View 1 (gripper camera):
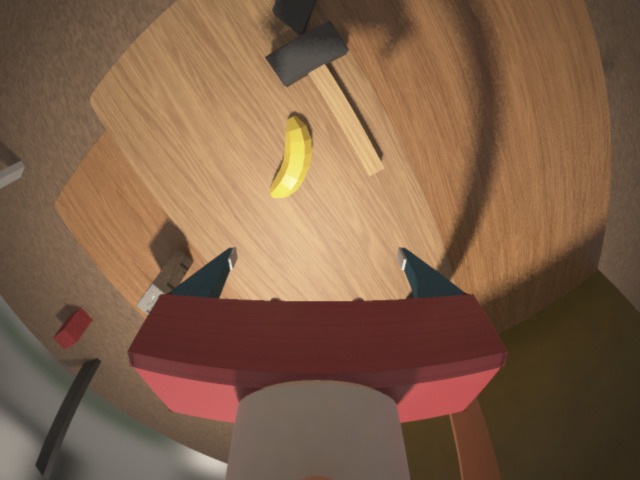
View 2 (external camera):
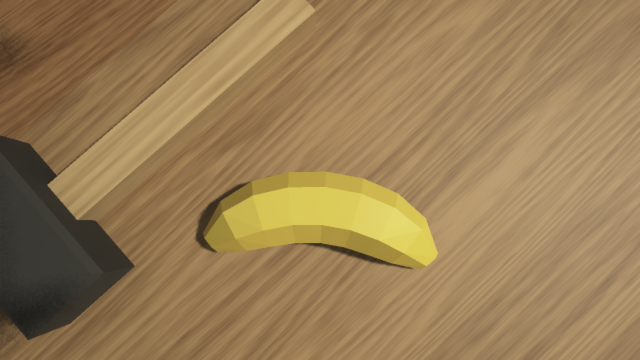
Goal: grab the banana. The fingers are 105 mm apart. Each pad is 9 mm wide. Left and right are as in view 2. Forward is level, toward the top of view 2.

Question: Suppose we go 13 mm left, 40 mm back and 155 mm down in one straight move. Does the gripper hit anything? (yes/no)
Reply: no
